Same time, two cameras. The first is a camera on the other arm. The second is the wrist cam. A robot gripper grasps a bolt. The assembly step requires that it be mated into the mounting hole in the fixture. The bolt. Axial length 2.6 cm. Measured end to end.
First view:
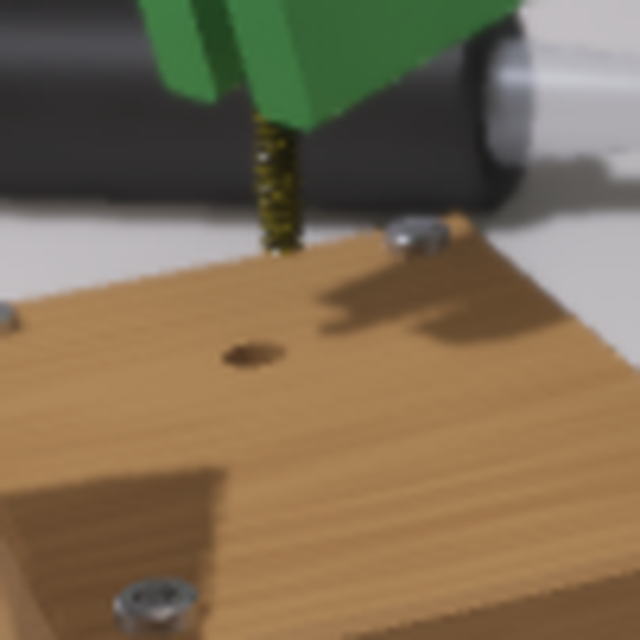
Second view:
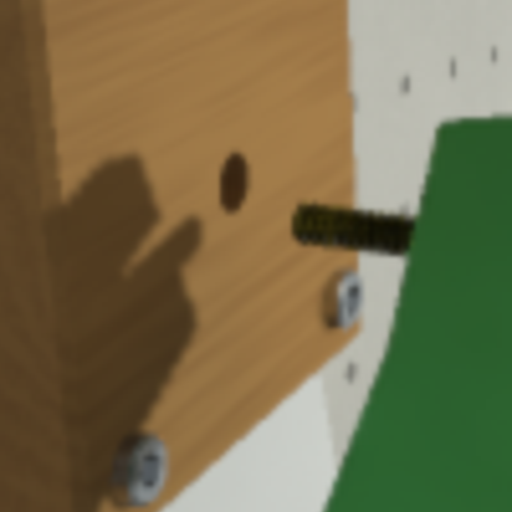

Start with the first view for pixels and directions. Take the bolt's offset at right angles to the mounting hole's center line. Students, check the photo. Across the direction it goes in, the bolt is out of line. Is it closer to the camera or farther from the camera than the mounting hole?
Farther
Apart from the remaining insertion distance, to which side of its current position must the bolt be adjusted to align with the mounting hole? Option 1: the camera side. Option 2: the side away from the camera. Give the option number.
1
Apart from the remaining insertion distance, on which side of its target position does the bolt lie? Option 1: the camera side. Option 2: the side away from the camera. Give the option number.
2
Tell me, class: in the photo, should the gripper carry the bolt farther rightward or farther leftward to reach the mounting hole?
It should carry it farther leftward.
